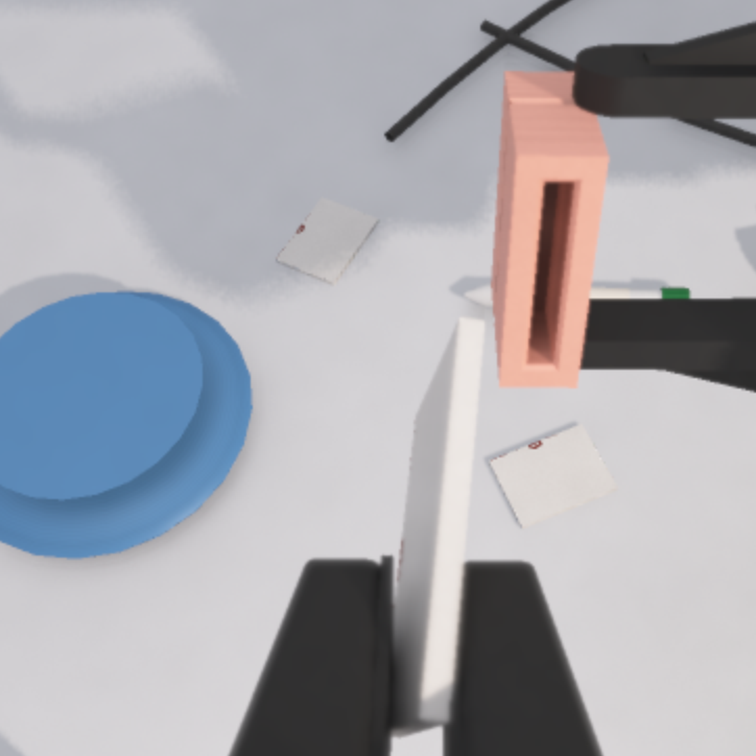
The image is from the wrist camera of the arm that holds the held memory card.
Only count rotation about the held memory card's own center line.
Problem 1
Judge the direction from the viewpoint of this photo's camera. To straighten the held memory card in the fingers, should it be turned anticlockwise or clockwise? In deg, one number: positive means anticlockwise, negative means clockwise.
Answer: 9
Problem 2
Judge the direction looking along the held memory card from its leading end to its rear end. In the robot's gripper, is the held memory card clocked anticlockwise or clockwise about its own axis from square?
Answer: Anticlockwise
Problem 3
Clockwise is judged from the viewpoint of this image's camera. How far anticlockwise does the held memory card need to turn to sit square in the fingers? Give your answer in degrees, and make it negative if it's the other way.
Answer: 9
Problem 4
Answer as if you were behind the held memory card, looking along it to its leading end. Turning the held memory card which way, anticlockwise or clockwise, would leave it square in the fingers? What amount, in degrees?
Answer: Anticlockwise, 9 degrees
